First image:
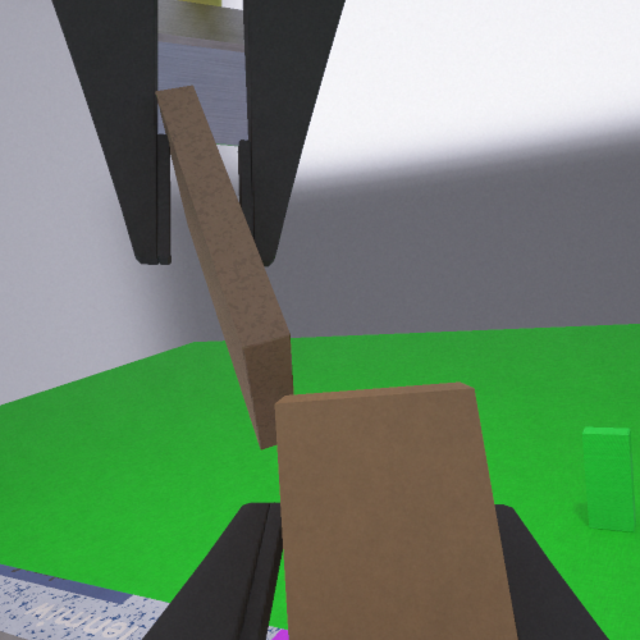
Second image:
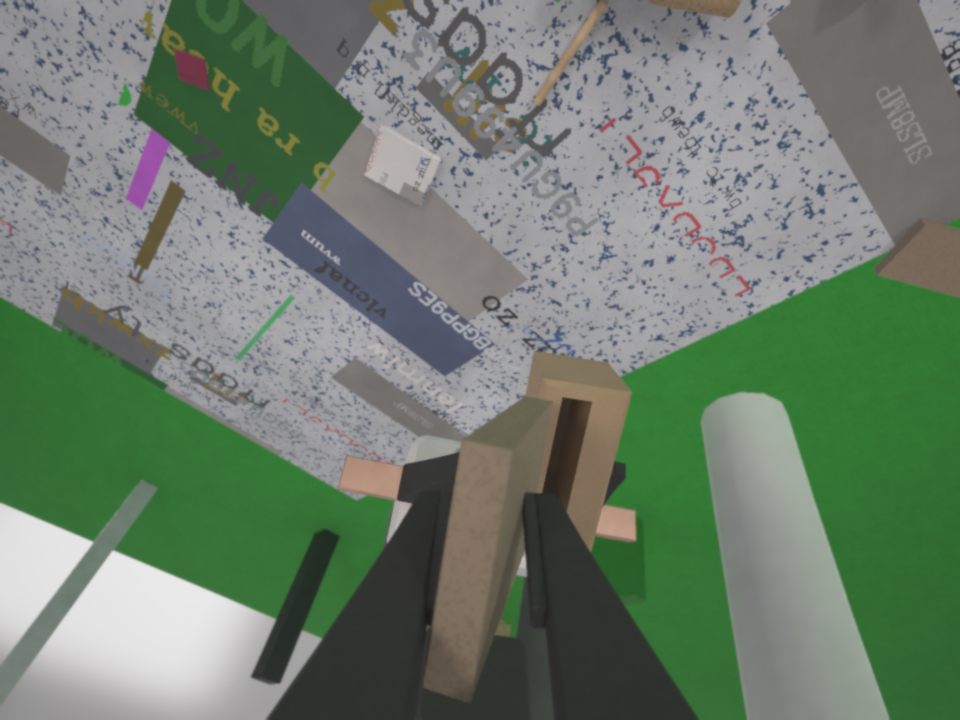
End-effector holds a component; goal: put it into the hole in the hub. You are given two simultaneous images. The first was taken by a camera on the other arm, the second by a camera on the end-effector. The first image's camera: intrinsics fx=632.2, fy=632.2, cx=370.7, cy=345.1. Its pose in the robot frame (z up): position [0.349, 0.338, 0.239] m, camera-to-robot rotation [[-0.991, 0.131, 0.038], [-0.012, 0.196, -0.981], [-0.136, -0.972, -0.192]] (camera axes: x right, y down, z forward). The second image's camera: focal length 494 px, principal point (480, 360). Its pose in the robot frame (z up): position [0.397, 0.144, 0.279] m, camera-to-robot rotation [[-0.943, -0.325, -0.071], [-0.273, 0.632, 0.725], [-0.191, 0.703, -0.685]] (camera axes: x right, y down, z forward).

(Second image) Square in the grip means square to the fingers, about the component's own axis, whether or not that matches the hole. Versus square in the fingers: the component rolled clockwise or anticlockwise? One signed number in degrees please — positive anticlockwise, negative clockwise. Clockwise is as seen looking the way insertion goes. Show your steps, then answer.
Across its tip, its midline runs from (513, 464) to (541, 470)
Square in the fingers, that would run from (513, 466) to (541, 468)
So it's rolled about 9° clockwise
Final answer: -9

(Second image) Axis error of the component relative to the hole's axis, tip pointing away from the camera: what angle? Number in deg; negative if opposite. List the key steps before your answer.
Tip at (527, 467)
50 mm back along its center line: (478, 551)
If it were straight, that would be at (551, 637)
The difference has a component of 83.9 px nearer to the camera
At about 5.92 px/mm, that's 83.9 / 5.92 = 14.2 mm
Its back end leans asin(14.2 / 50) = 16° that way, so its tip points further from the camera
Final answer: 16

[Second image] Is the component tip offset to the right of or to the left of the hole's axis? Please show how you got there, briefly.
Tip at (527, 467), hole at (563, 461)
Gap along the axis ≈ 7.5 mm
Pushed straight in, it lands at (525, 452)
Its miss has a component of 35.4 px to the left
Scale that way ≈ 3.94 px/mm
Offset = 35.4 / 3.94 = 9.0 mm
Final answer: Left

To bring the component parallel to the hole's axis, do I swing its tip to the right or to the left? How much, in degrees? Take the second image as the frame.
9° left

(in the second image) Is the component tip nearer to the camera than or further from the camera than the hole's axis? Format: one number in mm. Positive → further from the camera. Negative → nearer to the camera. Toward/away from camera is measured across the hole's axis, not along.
-4.6

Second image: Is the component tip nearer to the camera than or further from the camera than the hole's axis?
Nearer
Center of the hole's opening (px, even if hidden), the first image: (342, 441)
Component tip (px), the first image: (273, 400)
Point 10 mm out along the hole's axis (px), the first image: (336, 379)
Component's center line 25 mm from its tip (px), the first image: (231, 280)
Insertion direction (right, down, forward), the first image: [0.11, 0.93, -0.34]
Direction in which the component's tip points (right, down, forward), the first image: [0.37, 0.79, -0.48]
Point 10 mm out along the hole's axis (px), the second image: (569, 481)
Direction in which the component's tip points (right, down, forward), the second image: [0.23, -0.03, 0.97]
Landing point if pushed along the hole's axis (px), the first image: (276, 448)
